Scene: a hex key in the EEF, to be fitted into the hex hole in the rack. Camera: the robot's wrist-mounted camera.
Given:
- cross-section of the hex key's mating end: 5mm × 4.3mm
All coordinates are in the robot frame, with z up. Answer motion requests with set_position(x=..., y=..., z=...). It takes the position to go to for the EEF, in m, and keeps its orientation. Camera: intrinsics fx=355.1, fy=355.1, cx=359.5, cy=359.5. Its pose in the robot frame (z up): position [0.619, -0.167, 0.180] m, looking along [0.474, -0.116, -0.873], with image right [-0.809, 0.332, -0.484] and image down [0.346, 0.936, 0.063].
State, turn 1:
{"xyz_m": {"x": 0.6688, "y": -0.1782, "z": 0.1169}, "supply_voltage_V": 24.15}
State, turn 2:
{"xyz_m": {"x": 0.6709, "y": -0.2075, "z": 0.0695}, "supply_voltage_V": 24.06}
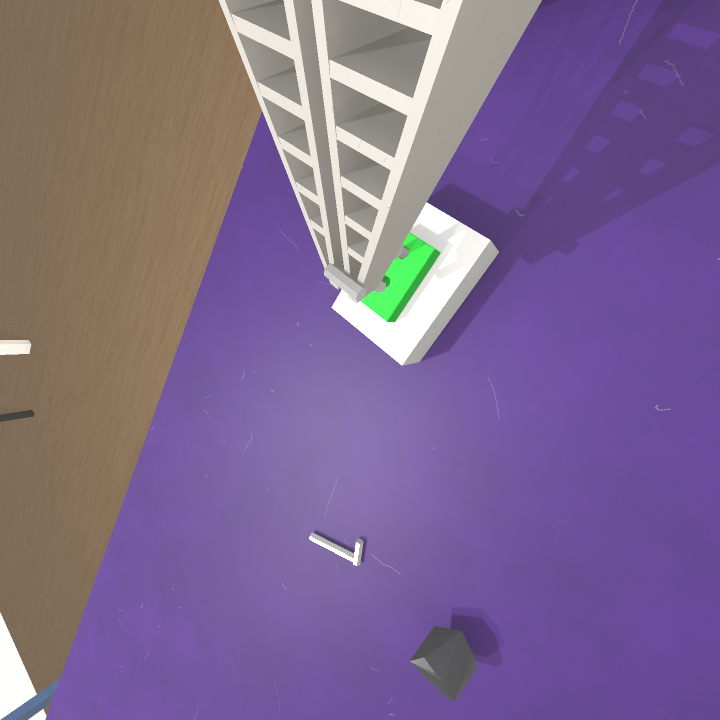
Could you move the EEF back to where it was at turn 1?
set_position(x=0.6688, y=-0.1782, z=0.1169)
